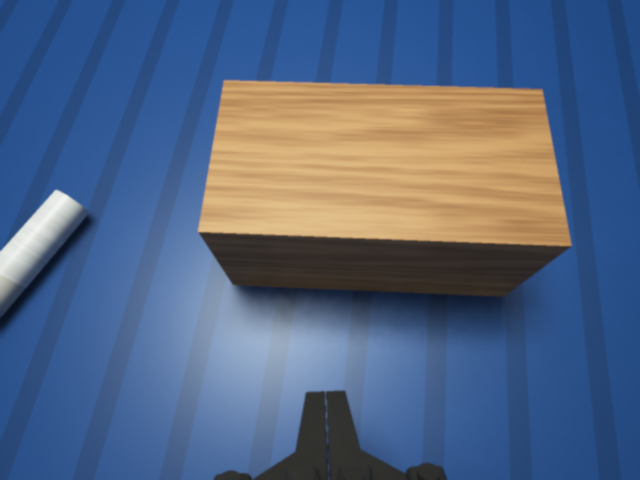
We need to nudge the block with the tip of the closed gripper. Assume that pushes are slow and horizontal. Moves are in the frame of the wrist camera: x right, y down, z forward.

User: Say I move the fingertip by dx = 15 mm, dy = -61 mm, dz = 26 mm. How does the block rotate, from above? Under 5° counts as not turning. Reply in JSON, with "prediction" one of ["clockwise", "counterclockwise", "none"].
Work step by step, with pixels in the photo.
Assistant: The push goes from (326, 412) to (369, 202).
In the photo, it goes mostly up.
The center of mass is at (373, 195). Projected to the push's height, it's at (379, 166).
The push's line passes through the center of mass.
Pushing up, through the center of mass, slides it with almost no turn.
Answer: {"prediction": "none"}

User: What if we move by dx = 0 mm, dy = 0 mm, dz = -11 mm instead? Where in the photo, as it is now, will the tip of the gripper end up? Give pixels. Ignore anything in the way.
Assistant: (327, 429)

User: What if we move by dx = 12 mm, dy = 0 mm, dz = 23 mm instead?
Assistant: (363, 385)

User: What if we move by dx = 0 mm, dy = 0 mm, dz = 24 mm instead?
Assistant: (325, 384)

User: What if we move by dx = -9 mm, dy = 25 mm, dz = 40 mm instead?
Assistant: (300, 437)
